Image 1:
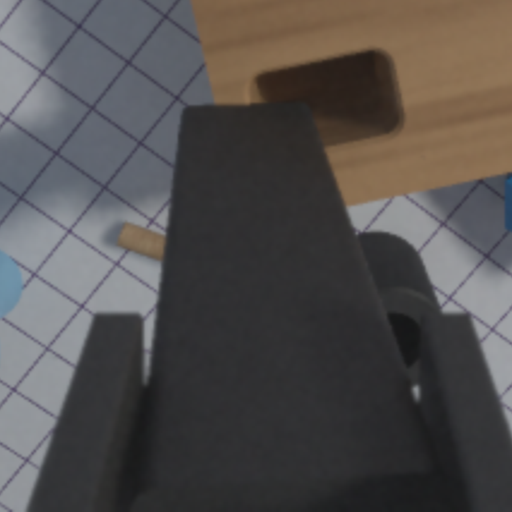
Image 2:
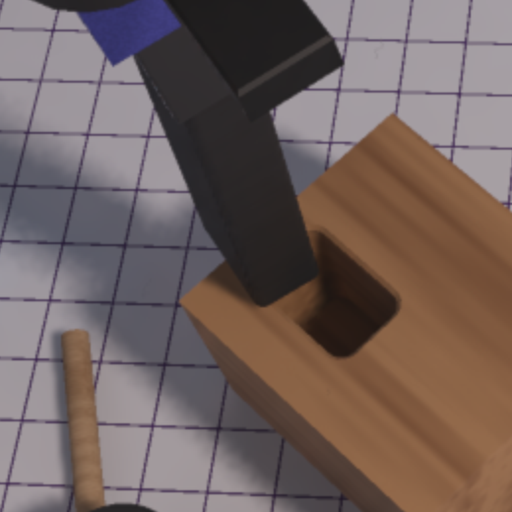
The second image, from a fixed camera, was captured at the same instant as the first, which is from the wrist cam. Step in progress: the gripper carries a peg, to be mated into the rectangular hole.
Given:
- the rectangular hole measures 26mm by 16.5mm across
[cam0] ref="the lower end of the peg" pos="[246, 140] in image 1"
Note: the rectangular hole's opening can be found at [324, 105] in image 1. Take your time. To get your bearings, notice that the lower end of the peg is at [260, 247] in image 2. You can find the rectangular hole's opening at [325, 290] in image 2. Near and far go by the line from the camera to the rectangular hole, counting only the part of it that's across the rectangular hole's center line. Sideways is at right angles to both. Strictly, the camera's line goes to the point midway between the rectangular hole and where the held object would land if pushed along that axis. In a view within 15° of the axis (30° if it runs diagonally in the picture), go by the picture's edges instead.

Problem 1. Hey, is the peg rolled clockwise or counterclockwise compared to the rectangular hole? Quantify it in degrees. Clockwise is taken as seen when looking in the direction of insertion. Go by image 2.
Clockwise, 11.9 degrees
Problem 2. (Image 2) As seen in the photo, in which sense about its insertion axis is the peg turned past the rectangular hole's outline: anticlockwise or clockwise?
clockwise
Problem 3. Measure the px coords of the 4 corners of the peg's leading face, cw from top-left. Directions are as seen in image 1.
[180, 105], [311, 101], [310, 174], [181, 179]
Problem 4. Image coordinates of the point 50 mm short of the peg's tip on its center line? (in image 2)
[211, 111]
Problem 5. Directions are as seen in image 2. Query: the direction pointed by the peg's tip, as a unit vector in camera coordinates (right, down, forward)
[-0.03, 0.46, 0.89]
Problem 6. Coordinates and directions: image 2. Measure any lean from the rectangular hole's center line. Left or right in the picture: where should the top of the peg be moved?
Left
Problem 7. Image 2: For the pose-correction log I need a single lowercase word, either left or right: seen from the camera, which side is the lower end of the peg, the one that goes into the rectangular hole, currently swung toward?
left
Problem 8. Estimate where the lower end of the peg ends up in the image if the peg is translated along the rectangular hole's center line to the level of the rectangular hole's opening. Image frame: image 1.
[246, 136]
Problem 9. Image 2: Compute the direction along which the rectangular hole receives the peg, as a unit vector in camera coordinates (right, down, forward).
[0.03, 0.46, 0.89]
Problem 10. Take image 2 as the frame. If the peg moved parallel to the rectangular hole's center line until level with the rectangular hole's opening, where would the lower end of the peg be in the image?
[263, 252]
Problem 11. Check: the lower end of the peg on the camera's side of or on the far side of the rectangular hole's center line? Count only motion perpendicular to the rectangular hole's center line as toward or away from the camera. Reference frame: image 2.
Far side
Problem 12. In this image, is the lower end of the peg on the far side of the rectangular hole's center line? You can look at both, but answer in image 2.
Yes
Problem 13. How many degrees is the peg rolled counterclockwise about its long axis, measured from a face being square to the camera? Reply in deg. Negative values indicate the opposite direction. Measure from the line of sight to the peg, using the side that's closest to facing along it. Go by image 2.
12.5
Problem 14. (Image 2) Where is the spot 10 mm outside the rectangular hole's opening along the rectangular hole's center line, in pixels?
[315, 267]
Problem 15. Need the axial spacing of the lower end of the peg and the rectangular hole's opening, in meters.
0.0021 m
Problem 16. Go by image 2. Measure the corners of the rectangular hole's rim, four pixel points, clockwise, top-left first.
[247, 278], [311, 221], [404, 303], [340, 362]
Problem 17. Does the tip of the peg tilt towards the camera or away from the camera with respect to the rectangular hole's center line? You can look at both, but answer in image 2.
Away
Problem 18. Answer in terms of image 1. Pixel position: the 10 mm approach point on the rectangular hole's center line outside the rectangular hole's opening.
[329, 125]
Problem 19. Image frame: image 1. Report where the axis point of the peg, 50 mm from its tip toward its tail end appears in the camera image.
[261, 276]
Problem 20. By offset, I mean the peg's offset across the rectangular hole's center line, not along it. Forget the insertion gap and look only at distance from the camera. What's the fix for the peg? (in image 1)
Move it toward the camera.
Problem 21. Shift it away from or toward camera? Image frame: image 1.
Toward
